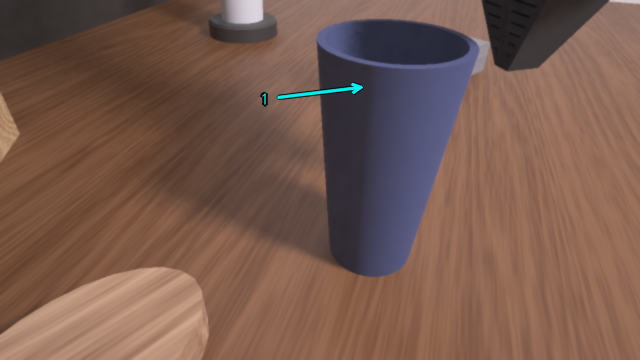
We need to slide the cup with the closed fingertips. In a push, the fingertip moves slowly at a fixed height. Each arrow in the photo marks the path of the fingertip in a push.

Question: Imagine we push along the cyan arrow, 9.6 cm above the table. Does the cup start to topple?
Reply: Yes.
